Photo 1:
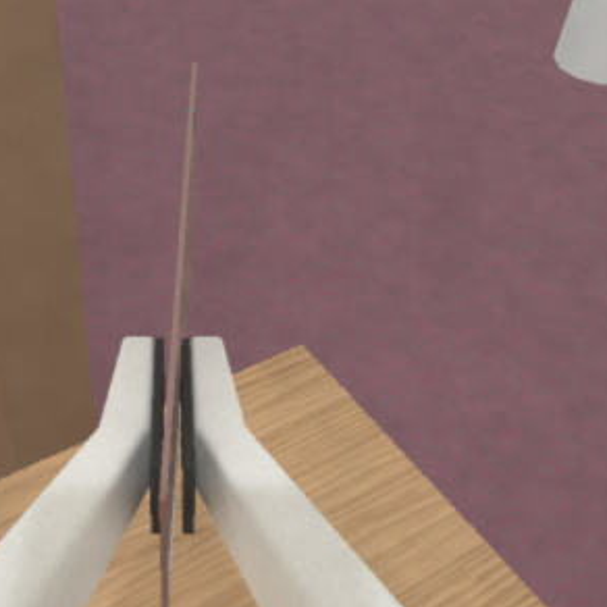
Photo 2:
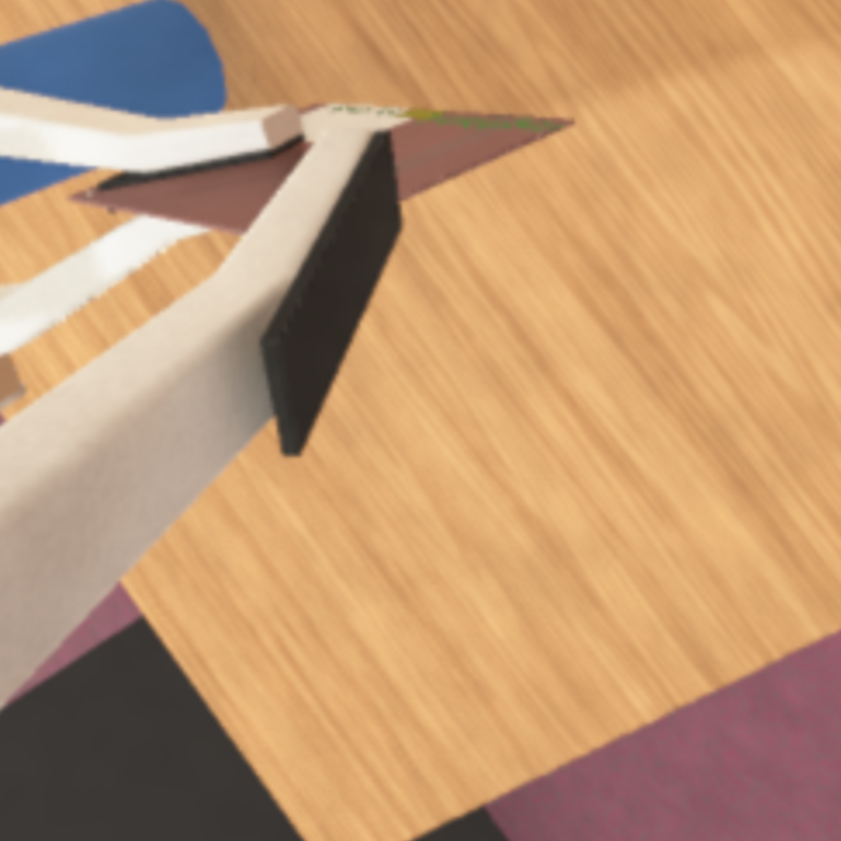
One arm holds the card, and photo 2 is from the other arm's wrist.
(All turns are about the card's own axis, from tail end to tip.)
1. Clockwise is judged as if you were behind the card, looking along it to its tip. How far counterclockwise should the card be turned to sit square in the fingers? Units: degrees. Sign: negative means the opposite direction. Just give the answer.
0

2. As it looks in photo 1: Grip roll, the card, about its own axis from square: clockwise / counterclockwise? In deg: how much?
0°

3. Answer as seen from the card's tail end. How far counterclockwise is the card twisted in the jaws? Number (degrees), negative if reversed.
0
